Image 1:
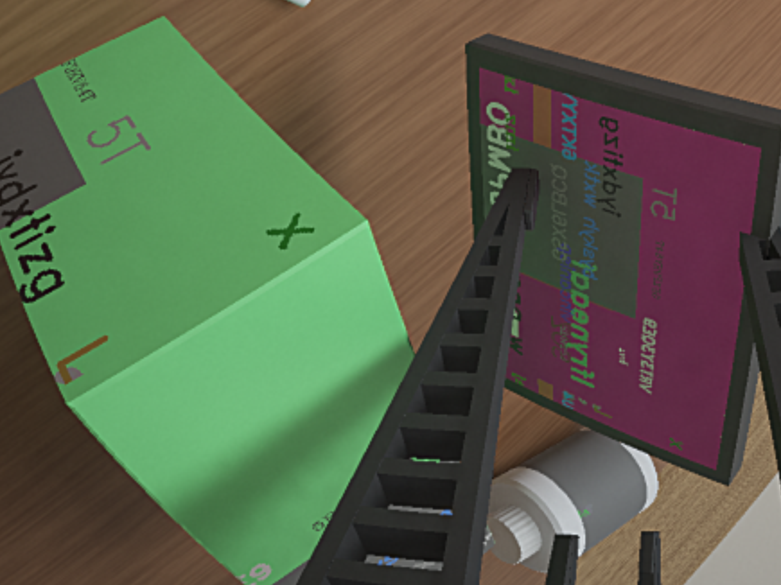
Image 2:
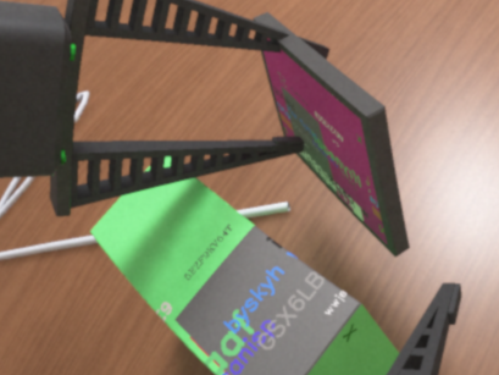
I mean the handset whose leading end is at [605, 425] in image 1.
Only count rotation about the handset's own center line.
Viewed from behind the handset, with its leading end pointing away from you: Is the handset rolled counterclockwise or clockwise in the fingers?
clockwise
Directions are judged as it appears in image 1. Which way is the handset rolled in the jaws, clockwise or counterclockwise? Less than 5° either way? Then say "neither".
clockwise
